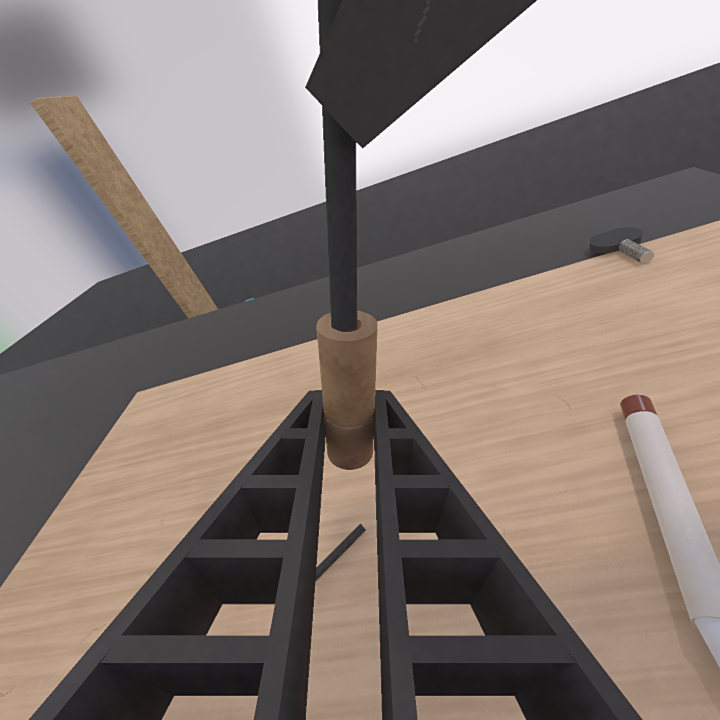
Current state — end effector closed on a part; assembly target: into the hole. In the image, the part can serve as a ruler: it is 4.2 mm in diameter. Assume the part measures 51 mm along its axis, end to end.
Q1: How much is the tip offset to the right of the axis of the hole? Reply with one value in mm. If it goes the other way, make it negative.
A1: -0.5

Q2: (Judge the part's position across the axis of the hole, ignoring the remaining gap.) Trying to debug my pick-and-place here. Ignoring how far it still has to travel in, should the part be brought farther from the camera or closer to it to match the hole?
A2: Farther

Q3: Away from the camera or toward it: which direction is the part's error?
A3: Toward the camera.

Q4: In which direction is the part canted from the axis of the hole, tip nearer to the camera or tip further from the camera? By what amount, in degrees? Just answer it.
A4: nearer, 8°

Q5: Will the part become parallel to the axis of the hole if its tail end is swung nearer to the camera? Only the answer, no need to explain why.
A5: yes
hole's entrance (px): (347, 324)
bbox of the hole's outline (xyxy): [332, 317, 361, 332]
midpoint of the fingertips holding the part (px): (335, 117)
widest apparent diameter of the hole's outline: 29 px
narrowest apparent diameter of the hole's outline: 15 px
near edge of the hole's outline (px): (347, 332)
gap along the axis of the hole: 2.6 mm
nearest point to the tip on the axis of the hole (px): (346, 311)
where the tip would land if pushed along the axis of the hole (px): (344, 339)
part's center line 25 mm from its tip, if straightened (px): (338, 144)
